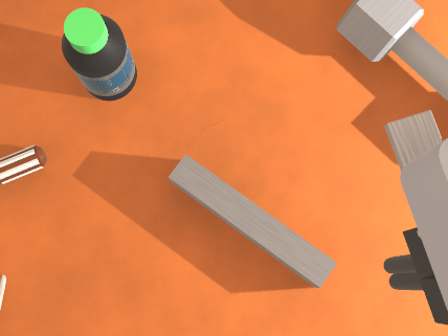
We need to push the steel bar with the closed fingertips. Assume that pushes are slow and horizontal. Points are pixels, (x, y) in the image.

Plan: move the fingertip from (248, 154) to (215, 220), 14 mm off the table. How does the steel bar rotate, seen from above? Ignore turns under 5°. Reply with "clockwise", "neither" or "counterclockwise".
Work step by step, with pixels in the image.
In the image, it goes mostly down.
The center of mass is at (250, 221).
The push's line passes left of the center of mass.
Pushing down, left of the center of mass, turns it counterclockwise.
Answer: counterclockwise
